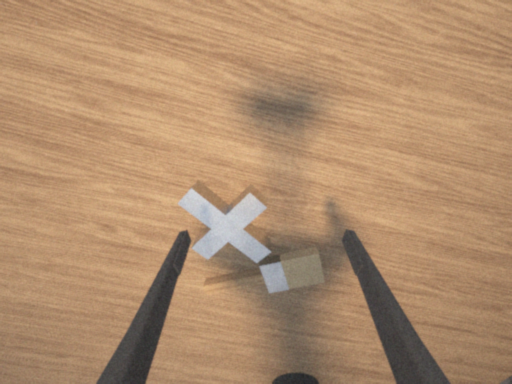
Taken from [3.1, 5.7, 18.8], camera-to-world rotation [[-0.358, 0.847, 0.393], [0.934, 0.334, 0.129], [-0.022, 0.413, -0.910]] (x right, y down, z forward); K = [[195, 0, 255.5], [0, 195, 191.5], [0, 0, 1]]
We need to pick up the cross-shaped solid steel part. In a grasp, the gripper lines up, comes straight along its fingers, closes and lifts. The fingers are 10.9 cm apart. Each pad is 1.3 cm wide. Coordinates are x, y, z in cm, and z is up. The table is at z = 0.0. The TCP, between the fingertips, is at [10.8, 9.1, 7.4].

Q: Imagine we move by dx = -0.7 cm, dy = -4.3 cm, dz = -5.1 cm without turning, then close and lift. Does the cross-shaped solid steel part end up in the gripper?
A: No.

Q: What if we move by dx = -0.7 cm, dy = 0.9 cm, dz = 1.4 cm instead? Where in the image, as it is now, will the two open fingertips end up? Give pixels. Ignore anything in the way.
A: [199, 244] and [371, 243]

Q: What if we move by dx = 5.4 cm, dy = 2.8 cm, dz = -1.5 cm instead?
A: [212, 279] and [332, 279]

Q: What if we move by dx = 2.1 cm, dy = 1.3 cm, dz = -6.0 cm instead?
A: [216, 218] and [321, 218]

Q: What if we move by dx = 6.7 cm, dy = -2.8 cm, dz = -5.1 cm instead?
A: [165, 245] and [267, 245]
